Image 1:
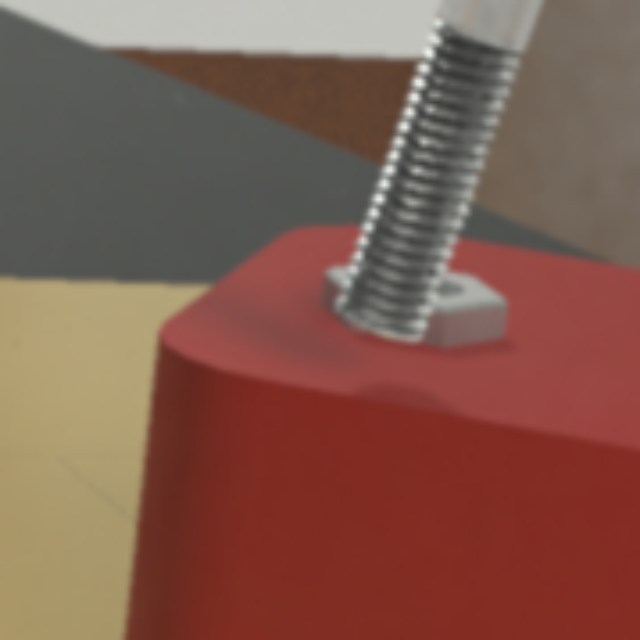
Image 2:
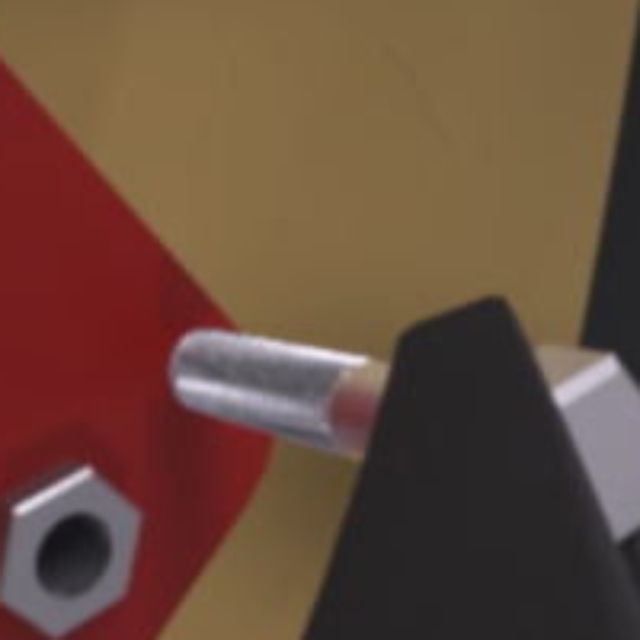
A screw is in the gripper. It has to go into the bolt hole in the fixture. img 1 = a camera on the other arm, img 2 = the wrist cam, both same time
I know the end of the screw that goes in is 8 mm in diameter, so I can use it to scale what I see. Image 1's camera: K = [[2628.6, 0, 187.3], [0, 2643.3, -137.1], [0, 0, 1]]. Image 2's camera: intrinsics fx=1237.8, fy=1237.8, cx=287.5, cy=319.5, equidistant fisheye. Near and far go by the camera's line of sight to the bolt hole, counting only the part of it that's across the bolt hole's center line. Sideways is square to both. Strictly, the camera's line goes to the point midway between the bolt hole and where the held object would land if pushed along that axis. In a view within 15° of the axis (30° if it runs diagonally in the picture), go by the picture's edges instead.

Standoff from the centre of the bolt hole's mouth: 0.9 mm
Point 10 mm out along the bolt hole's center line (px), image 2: x=138, y=595
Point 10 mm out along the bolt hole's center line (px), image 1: x=428, y=175
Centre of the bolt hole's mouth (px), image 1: x=416, y=283
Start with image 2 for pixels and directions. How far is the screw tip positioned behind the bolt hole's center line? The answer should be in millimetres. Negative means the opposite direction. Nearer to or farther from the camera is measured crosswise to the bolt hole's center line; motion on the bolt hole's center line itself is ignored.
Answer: 4.0
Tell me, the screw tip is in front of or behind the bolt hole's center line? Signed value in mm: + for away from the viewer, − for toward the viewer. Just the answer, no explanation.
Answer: 4.0
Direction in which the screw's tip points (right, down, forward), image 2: [-0.55, -0.09, 0.83]
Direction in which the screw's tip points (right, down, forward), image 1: [-0.32, 0.94, 0.10]
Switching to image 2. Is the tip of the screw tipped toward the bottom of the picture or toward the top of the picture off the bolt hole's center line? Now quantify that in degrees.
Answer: Down, 1°
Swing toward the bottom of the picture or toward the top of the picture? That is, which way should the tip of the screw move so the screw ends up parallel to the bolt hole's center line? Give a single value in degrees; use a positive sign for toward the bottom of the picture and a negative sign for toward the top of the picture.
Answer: -1
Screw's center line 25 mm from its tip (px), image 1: x=477, y=42
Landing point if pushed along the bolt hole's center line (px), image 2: x=198, y=366
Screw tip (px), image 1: x=377, y=324
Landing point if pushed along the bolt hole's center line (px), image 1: x=376, y=335
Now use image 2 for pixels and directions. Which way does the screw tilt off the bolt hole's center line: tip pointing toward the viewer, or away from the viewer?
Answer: Away
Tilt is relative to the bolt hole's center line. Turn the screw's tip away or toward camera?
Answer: toward
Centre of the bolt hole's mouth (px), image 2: x=74, y=556
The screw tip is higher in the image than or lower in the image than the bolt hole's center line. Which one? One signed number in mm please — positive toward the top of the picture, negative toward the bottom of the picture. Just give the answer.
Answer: 21.3
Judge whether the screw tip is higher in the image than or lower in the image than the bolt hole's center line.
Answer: Higher
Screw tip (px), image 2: x=204, y=369
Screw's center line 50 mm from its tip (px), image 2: x=594, y=466
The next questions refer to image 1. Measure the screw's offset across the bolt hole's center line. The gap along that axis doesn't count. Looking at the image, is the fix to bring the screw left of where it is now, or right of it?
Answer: The fix is to bring it right.
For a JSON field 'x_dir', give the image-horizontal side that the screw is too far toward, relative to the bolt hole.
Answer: left
